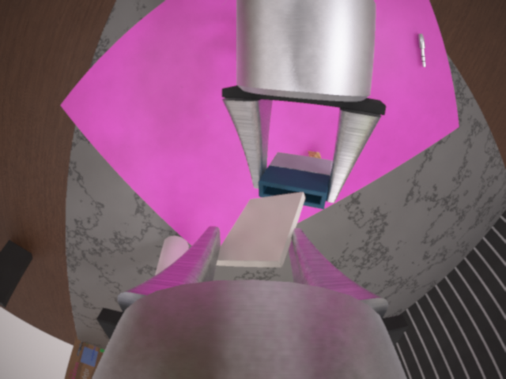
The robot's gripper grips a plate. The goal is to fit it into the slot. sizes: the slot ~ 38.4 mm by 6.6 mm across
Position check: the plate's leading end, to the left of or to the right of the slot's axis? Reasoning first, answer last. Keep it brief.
Leading end at (276, 198), slot at (291, 195)
Gap along the axis ≈ 7.9 mm
Pushed straight in, it lands at (279, 191)
Its miss has a component of 11.9 px to the left
Scale that way ≈ 1.55 px/mm
Offset = 11.9 / 1.55 = 7.7 mm
Final answer: left
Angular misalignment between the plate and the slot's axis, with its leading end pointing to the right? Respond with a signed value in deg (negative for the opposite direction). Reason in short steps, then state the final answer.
Leading end at (276, 198)
50 mm back along its center line: (247, 257)
If it were straight, that would be at (247, 257)
The difference has a component of 0.2 px to the right
At about 2.11 px/mm, that's 0.2 / 2.11 = 0.1 mm
Its back end leans asin(0.1 / 50) = 0° that way
Final answer: 0
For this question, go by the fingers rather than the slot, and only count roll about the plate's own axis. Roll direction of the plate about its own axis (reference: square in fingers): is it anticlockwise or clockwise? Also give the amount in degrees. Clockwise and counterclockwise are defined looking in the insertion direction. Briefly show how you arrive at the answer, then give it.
Across its leading end, its midline runs from (251, 201) to (304, 194)
Square in the fingers, that would run from (249, 192) to (305, 204)
So it's rolled about 23° anticlockwise
Final answer: anticlockwise, 23°
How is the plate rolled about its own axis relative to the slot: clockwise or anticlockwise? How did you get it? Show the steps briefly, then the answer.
Across its leading end, its midline runs from (251, 201) to (304, 194)
Matched to the slot, that would run from (249, 193) to (305, 203)
So it's rolled about 21° anticlockwise
Final answer: anticlockwise
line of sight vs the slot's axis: 37°
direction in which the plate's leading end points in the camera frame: [0.35, -0.54, 0.77]
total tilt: 0°
